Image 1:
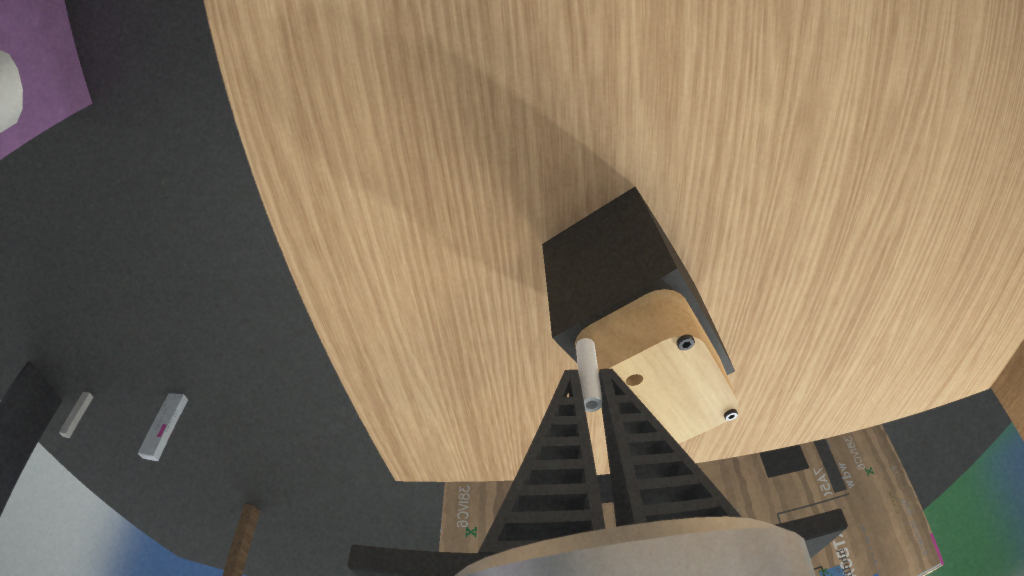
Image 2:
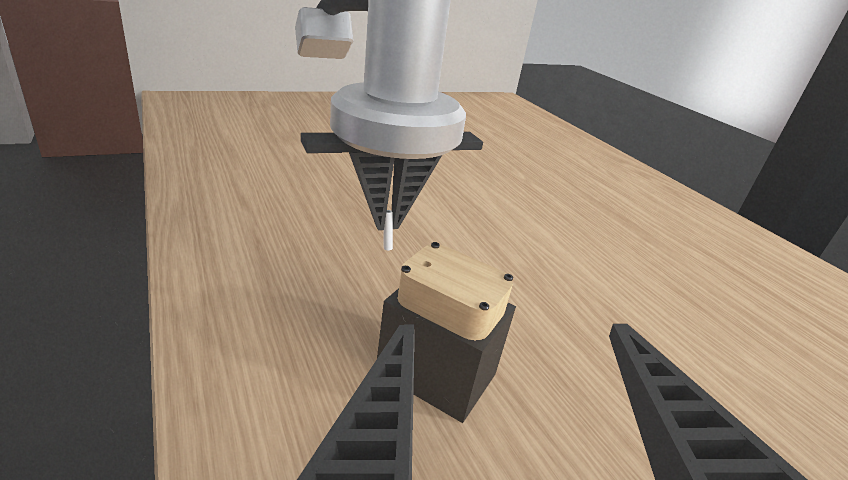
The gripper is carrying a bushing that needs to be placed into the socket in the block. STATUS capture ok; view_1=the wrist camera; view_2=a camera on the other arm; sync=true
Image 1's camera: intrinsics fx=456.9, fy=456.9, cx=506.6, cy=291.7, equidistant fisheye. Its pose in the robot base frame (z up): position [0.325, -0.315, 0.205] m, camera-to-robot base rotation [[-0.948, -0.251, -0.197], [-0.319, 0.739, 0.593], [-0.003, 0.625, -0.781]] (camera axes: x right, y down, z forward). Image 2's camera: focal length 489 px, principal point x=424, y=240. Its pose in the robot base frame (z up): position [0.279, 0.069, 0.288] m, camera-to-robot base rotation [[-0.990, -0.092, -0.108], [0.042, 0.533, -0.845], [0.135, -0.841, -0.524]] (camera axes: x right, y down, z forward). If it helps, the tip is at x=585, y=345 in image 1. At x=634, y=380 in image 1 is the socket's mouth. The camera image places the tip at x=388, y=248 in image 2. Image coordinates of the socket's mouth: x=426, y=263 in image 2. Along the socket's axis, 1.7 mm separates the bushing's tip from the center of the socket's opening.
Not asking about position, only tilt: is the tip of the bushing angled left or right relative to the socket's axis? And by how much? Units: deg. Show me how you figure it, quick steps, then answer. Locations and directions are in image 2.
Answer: Tip at x=388, y=248
20 mm back along its center line: x=387, y=222
If it were straight, that would be at x=391, y=224
The difference has a component of 3.4 px left
At about 1.46 px/mm, that's 3.4 / 1.46 = 2.3 mm
Its back end leans asin(2.3 / 20) = 7° that way, so its tip points right
Answer: Right, 7°
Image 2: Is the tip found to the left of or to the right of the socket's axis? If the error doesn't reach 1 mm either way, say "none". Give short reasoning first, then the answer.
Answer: Tip at x=388, y=248, socket at x=426, y=263
Gap along the axis ≈ 1.7 mm
Pushed straight in, it lands at x=387, y=250
Its miss has a component of 40.1 px left
Scale that way ≈ 1.43 px/mm
Offset = 40.1 / 1.43 = 28.0 mm
Answer: Left
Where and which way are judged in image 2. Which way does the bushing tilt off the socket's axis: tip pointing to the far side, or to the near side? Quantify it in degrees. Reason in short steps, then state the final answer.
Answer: If it were straight, the bushing would be seen about 57° from end-on
It's seen about 63° from end-on
Its back end leans 63 - 57 = 6° to the far side, so its tip points to the near side
Answer: Near side, 6°
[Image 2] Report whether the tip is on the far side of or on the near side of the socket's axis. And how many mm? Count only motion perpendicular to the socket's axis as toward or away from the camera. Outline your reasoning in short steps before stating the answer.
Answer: Image 2: tip at x=388, y=248, socket at x=426, y=263
Image 1: tip at x=585, y=345, socket at x=634, y=380
Let g be the gap along the axis, d the offset away from image 2's camera, and s the offset to the right in image 2
s ≈ -28.1 mm
In image 2 it looks 6.3 mm out along the axis: 0.83 g + 0.56 d + 0.03 s = 6.3
In image 1 it looks -15.2 mm out along the axis: 0.79 g - 0.44 d + 0.43 s = -15.2
Solving: g = 1.7 mm, d = 10.2 mm
Answer: Far side, 10.2 mm
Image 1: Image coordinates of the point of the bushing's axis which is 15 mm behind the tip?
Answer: x=588, y=375
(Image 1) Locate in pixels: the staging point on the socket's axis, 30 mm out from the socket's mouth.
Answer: x=650, y=447
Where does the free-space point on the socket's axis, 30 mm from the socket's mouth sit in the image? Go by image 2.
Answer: x=432, y=226
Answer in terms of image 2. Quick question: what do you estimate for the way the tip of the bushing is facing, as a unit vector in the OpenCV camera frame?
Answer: [-0.02, 0.90, 0.43]
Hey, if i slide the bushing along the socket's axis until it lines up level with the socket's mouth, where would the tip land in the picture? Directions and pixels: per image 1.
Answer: x=584, y=342
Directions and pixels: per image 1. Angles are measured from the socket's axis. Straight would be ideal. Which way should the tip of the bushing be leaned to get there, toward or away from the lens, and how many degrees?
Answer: Toward the lens, 9°
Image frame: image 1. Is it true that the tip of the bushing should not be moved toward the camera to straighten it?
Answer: No
